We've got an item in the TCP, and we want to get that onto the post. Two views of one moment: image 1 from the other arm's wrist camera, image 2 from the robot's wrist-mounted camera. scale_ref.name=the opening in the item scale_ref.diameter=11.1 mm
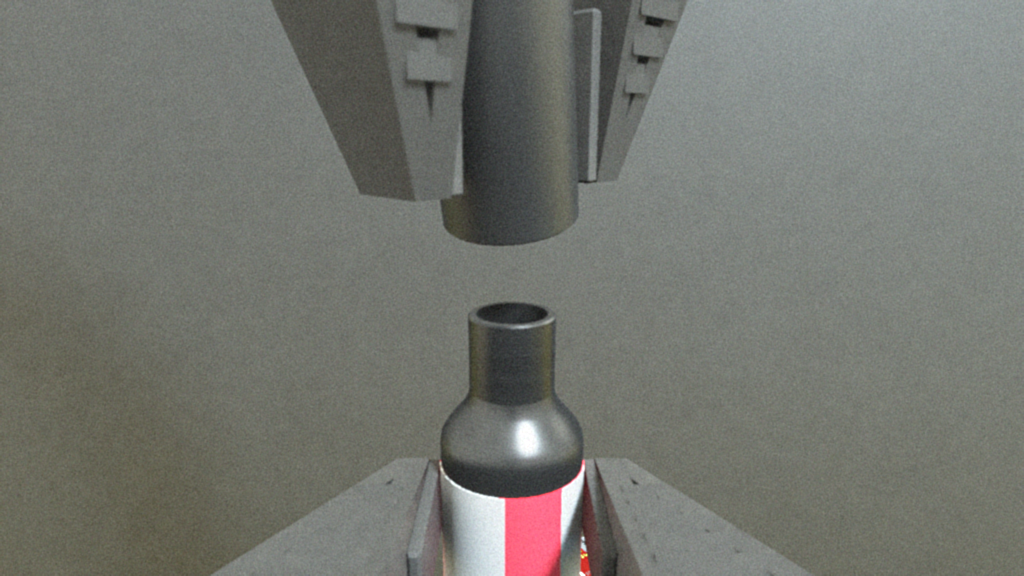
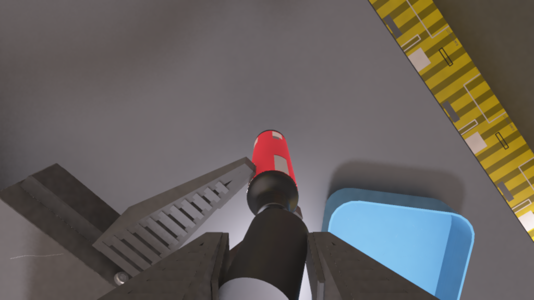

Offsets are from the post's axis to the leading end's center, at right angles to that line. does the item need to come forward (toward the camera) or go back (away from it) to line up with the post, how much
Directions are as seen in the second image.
back, 1.4 mm
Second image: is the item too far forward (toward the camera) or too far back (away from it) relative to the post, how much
too far forward, 1.4 mm
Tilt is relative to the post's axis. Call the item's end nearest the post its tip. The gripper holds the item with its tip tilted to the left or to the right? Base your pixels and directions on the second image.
The tip is tilted to the right.
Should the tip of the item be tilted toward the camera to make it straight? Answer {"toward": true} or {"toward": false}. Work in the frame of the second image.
{"toward": false}
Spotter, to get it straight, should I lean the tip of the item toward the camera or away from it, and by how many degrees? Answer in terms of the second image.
Away from the camera, 6°
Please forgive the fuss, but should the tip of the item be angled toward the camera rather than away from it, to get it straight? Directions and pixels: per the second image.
No
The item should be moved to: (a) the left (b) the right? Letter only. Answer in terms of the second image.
a
